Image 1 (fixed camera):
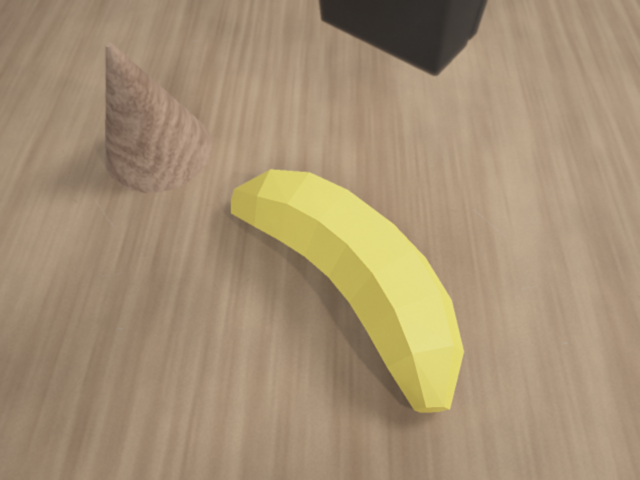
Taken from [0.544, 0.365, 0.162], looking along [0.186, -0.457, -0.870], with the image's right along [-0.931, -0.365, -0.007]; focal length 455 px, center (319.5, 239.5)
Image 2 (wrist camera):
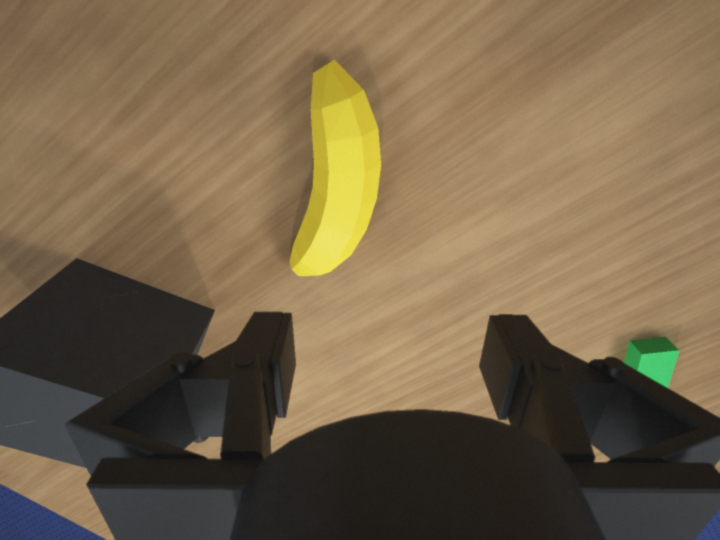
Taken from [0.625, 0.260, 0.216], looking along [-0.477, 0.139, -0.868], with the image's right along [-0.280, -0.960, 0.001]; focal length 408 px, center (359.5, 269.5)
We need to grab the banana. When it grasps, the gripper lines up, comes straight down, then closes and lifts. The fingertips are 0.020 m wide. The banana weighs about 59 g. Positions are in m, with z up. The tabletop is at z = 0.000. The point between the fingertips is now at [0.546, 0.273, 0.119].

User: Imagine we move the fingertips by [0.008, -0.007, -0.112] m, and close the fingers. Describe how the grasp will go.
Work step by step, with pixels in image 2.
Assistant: Open fingertips: [330, 188] and [438, 189]
Their height above the table: 0.008 m
Way in: a finger hits the banana at [326, 200].
Answer: A finger hits the banana on the way in.
